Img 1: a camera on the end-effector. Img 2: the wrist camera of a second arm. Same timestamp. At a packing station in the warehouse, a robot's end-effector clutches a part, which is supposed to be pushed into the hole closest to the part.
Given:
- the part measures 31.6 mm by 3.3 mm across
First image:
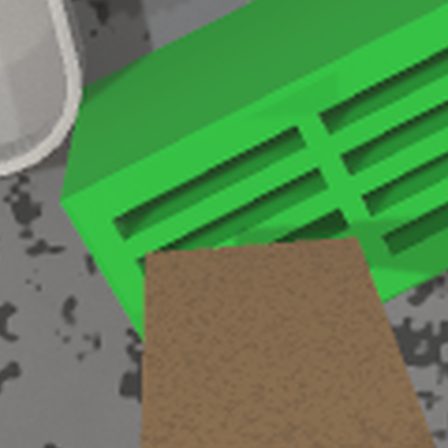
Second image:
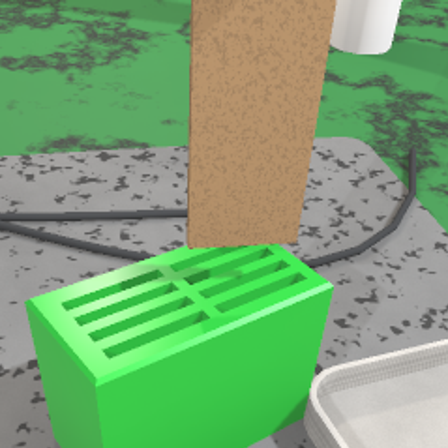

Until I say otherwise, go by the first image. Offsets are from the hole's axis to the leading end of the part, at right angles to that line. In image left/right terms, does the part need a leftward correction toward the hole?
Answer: Yes
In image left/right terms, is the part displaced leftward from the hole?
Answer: No
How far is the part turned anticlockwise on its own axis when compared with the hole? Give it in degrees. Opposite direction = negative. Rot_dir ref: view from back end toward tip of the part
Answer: -25
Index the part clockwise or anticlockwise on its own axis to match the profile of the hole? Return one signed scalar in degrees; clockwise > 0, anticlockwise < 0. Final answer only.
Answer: -25
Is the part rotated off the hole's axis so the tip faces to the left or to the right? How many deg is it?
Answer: 0°
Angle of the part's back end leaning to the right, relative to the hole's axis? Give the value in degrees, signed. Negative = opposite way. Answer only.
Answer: 0
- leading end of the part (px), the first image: (252, 254)
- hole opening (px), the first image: (232, 223)
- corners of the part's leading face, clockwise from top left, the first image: (145, 252), (356, 236), (357, 256), (146, 272)
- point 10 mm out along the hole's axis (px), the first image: (236, 251)
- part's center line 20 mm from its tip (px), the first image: (264, 320)
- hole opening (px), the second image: (245, 278)
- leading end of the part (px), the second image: (241, 243)
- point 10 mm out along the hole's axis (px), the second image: (248, 248)
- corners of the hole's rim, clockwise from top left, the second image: (197, 291), (282, 259), (290, 266), (205, 299)
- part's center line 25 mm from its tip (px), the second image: (250, 155)
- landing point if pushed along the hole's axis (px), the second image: (238, 279)
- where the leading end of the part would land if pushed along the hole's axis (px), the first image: (246, 220)
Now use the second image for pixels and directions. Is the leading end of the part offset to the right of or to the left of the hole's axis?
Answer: left
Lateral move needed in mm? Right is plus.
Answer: 2 mm
